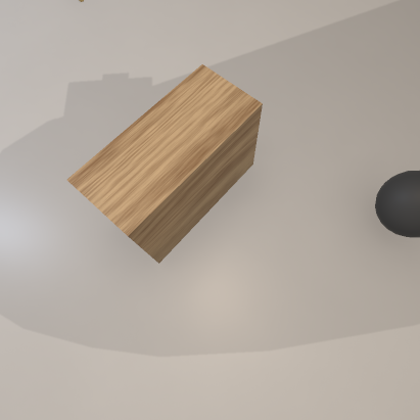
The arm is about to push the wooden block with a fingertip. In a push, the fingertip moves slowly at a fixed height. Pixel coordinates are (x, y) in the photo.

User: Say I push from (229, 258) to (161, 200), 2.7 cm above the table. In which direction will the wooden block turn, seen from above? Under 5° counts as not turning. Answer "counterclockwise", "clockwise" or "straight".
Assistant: clockwise
